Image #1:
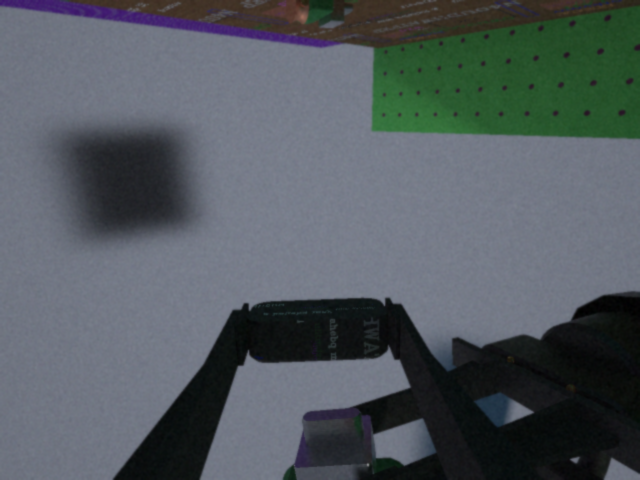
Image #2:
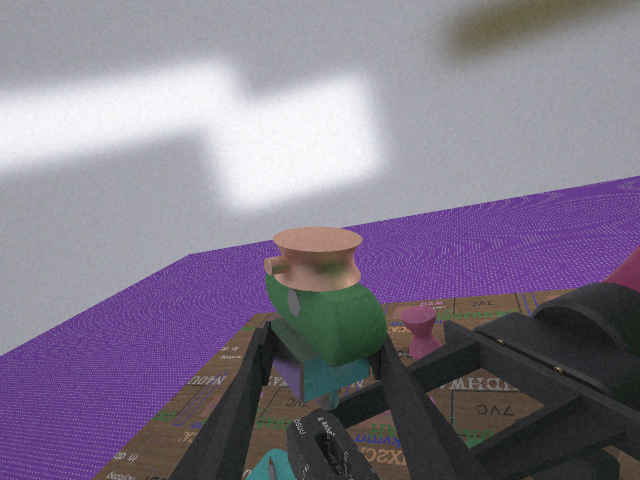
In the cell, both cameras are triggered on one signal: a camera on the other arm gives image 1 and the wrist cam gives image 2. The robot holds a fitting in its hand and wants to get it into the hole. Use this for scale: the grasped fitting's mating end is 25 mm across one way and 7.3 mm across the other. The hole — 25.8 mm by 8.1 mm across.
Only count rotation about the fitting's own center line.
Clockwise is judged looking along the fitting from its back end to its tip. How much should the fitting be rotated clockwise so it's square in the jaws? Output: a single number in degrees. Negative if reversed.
28
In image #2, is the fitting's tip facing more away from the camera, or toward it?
away
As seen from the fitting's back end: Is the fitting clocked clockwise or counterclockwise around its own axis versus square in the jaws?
counterclockwise
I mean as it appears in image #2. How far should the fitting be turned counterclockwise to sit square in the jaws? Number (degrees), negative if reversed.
-28
